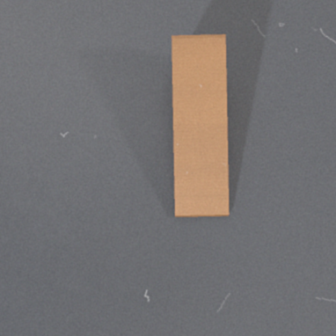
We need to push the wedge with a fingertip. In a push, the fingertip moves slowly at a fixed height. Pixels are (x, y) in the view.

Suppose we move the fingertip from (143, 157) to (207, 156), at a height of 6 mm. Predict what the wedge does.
It slides, and turns counterclockwise by about 30° (seen from above).
